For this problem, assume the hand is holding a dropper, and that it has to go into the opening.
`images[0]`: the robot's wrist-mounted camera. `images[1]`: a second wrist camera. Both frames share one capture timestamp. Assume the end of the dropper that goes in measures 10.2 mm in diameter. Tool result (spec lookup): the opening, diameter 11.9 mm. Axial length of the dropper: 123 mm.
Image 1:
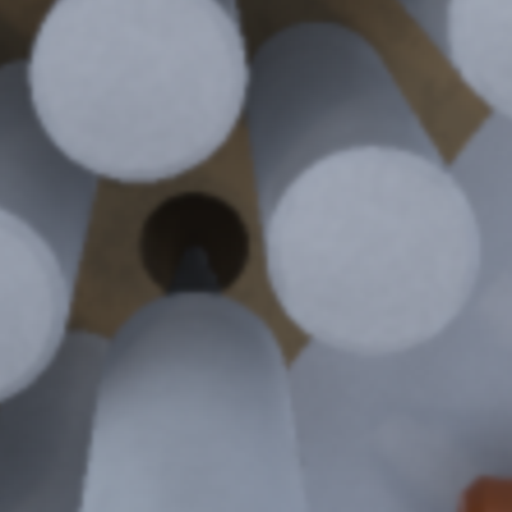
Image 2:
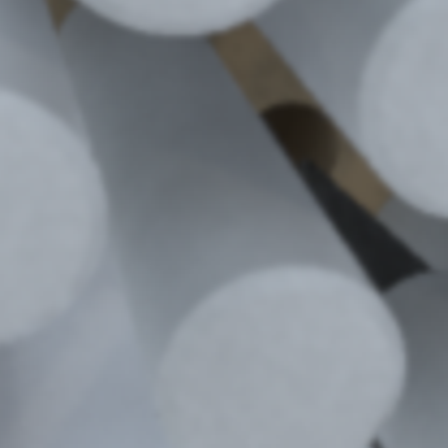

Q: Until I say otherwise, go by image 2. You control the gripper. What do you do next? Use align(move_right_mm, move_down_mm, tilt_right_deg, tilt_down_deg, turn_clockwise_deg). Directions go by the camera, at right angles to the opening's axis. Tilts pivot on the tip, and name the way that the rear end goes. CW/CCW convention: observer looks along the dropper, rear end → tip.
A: align(-0.4, 0.0, 0, 0, 0)
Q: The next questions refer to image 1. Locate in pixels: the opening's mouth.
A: x=194, y=246
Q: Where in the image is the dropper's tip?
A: x=194, y=255
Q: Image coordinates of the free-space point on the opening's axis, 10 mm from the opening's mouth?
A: x=194, y=267
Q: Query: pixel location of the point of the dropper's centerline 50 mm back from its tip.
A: x=194, y=392
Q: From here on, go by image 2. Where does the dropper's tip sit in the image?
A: x=306, y=167
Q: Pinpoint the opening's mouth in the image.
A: x=290, y=149
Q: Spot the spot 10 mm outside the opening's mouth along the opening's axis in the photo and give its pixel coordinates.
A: x=310, y=179
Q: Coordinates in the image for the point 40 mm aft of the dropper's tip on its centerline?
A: x=412, y=318
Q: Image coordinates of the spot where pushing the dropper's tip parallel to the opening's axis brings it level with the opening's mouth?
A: x=294, y=149
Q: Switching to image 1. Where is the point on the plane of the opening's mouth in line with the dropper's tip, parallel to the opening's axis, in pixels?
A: x=194, y=242
